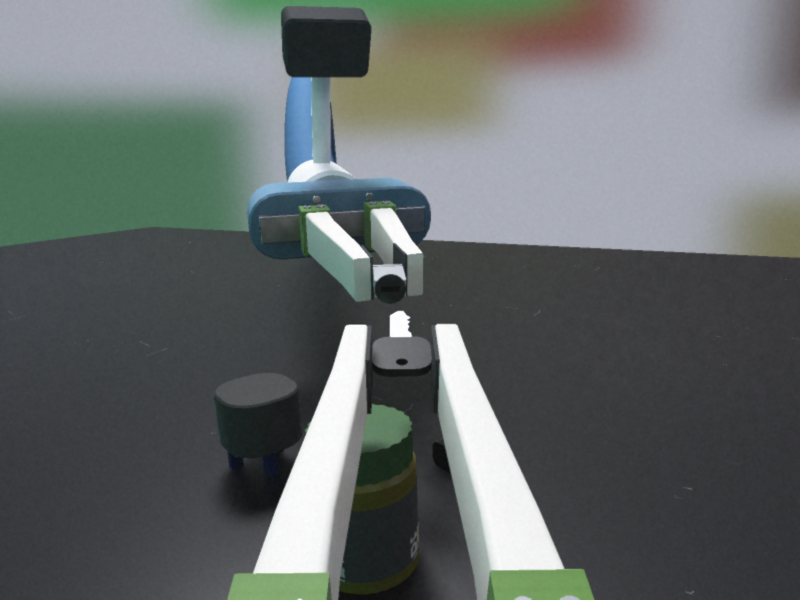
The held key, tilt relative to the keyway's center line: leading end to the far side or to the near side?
near side

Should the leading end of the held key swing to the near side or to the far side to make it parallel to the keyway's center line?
far side

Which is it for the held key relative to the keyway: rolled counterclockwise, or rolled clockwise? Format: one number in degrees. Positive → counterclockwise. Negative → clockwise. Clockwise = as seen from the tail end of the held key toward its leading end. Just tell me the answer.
0

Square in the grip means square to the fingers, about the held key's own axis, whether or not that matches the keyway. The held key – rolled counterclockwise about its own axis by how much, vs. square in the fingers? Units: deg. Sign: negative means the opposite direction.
0

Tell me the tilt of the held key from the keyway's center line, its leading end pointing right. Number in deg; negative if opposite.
5

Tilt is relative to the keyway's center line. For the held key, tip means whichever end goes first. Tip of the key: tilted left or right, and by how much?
Right by 5°
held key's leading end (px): (400, 314)
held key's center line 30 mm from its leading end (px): (401, 357)
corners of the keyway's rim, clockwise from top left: (381, 286), (399, 286), (399, 291), (381, 292)
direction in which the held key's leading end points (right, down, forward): [-0.01, -0.47, 0.88]
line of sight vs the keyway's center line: 20°
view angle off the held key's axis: 29°
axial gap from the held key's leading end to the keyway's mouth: 0.029 m
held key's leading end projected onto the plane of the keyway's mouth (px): (395, 289)
